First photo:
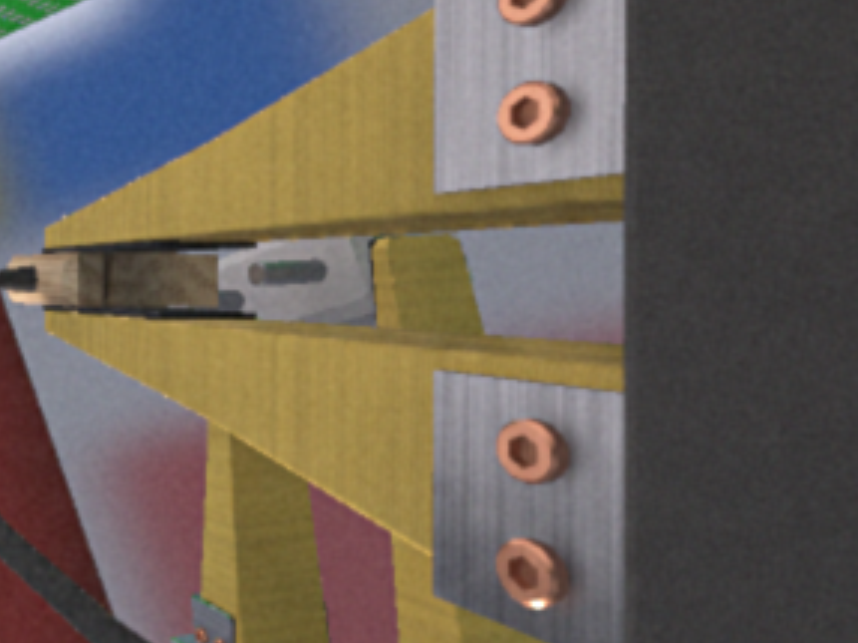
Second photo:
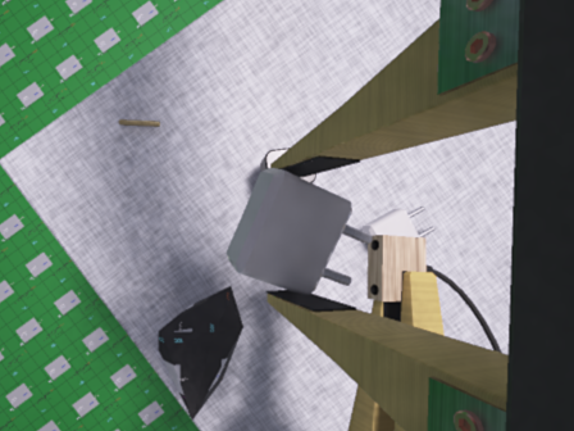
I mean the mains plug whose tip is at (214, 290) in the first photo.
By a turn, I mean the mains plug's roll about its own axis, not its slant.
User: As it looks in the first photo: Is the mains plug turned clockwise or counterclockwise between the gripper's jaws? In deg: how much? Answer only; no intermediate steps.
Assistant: counterclockwise, 14 degrees
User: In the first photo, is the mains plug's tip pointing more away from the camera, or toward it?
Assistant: toward
